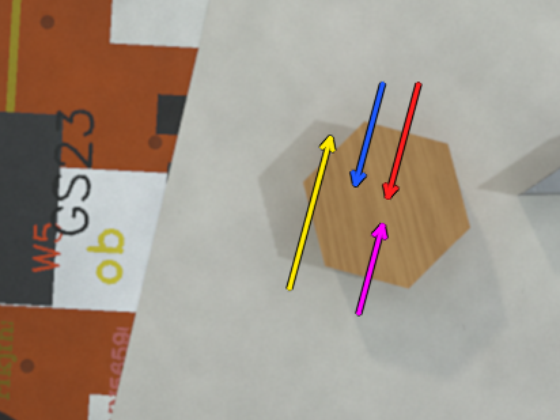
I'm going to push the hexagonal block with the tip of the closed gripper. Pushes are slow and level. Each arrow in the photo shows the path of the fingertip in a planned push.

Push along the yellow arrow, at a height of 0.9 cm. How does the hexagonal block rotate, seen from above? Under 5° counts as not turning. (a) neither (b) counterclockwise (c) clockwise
c
